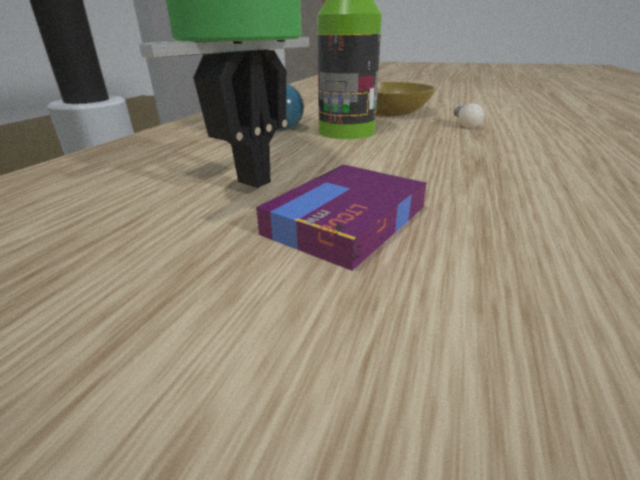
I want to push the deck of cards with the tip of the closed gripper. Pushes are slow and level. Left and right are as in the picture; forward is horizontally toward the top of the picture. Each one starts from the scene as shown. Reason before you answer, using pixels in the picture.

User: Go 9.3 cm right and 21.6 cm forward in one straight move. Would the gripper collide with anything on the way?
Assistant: Path of the gripper's tip: (254, 182) to (359, 115)
Height above the table: 0.7 cm to 0.7 cm
After 9.4 cm, the body of the gripper hits the bottle at (343, 34).
Answer: Yes.

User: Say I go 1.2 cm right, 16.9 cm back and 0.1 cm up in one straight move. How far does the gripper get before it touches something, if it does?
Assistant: Path of the gripper's tip: (254, 182) to (204, 390)
Height above the table: 0.7 cm to 0.7 cm
After 5.5 cm, a finger hits the deck of cards at (270, 199).
Answer: About 5.5 cm

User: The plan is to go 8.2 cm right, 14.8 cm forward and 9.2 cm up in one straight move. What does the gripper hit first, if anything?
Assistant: Path of the gripper's tip: (254, 182) to (359, 27)
Height above the table: 0.7 cm to 9.8 cm
After 14.6 cm, a finger hits the bottle at (343, 14).
Answer: The bottle
